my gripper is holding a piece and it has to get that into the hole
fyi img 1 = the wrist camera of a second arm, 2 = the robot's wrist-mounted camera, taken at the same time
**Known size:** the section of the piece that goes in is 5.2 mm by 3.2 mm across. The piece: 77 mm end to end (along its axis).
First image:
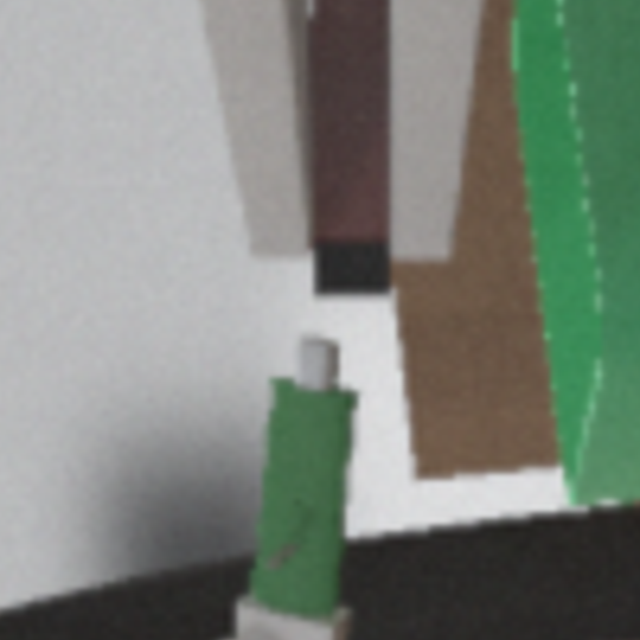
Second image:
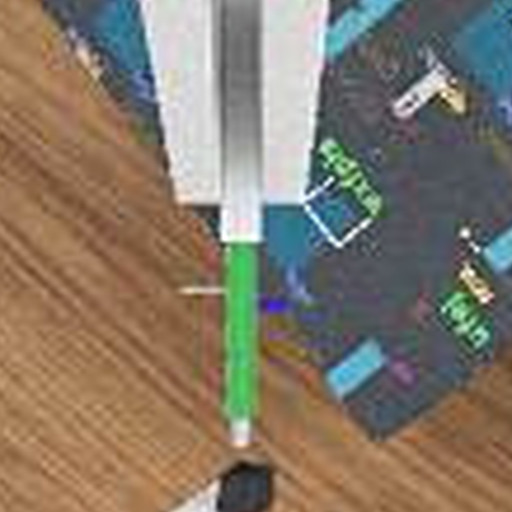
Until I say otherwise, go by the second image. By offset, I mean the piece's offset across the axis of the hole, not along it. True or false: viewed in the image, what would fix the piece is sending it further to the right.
True
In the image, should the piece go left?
No
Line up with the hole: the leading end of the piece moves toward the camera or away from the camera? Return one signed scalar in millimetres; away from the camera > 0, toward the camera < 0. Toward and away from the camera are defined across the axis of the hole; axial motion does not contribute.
3.6
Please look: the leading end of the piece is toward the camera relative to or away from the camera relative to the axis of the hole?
toward
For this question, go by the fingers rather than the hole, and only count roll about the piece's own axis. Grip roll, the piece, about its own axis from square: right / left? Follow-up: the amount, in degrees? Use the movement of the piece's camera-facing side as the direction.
Hard to tell from this view: somewhere between 26° left and 10° right. I'd look again from closer, or from another side.
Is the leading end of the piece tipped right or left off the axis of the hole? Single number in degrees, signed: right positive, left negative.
3
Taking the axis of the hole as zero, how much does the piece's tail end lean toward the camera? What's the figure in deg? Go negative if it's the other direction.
5
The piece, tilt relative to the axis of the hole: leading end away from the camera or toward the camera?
away
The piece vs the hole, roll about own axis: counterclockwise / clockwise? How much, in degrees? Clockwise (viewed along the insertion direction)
Hard to tell from this view: somewhere between 0° and 35° counterclockwise. A closer look or another angle would help.
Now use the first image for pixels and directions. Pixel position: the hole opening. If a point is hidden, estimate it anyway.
(352, 292)
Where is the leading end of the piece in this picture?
(319, 340)
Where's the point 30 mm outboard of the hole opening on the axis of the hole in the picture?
(354, 538)
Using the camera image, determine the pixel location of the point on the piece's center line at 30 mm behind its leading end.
(296, 581)
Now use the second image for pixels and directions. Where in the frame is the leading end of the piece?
(240, 441)
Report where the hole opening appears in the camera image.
(247, 469)
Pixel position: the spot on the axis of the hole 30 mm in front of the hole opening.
(257, 286)
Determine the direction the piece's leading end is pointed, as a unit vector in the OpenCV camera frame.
[-0.01, 0.98, 0.19]
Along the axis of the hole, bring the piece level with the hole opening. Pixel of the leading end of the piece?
(238, 475)
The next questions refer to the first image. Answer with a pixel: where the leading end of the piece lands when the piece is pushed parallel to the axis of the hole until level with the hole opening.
(318, 293)
